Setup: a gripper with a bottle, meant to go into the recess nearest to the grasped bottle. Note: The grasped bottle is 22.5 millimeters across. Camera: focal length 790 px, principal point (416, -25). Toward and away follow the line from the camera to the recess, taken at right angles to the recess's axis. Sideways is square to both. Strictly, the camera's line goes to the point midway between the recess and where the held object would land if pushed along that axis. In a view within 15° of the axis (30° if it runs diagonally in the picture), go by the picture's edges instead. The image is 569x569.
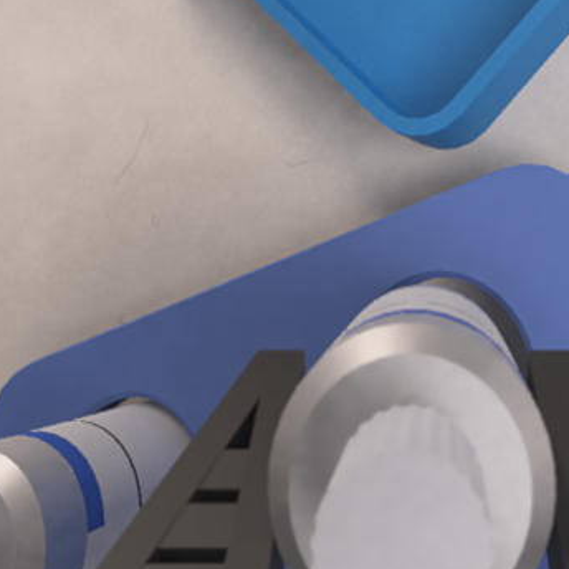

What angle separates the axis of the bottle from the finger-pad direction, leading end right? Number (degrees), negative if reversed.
2

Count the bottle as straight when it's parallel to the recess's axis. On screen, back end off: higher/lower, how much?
Lower, 9°

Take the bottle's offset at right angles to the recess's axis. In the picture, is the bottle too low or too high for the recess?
It's too high in the picture.

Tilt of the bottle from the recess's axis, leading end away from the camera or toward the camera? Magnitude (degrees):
13° away

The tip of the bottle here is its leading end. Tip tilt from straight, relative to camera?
13° away from the camera.
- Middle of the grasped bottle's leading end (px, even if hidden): (423, 375)
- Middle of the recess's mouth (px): (440, 373)
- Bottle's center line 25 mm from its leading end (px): (417, 422)
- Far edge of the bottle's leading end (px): (359, 409)
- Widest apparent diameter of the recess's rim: 201 px
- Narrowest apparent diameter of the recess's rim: 172 px
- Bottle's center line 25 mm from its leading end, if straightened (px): (354, 407)
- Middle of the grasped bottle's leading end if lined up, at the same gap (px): (425, 381)
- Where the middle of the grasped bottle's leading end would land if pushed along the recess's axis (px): (438, 368)
